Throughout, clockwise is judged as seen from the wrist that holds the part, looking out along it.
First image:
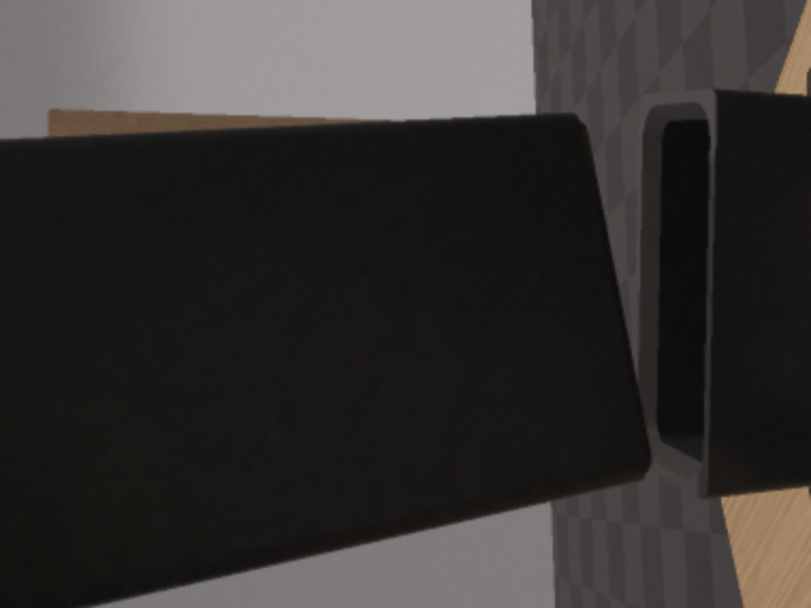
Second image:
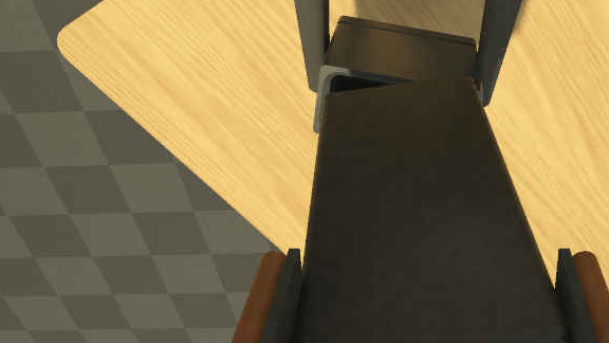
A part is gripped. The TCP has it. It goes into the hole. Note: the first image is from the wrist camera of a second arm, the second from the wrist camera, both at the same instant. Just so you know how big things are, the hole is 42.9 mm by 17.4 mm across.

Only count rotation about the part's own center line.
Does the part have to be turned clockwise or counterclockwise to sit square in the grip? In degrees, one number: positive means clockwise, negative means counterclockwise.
+6
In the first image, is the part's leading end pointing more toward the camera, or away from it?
away
